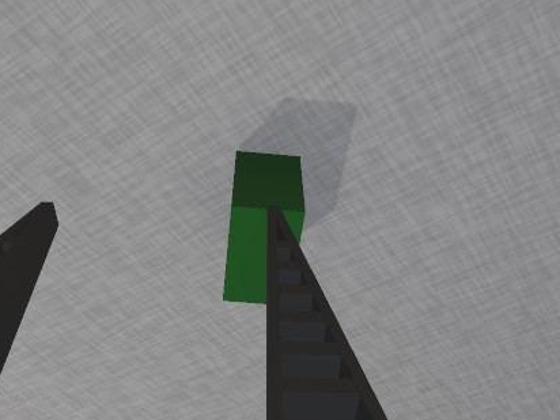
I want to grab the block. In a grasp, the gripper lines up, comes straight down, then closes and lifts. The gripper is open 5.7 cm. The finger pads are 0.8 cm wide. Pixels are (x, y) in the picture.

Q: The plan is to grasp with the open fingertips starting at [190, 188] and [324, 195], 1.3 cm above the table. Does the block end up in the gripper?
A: Yes
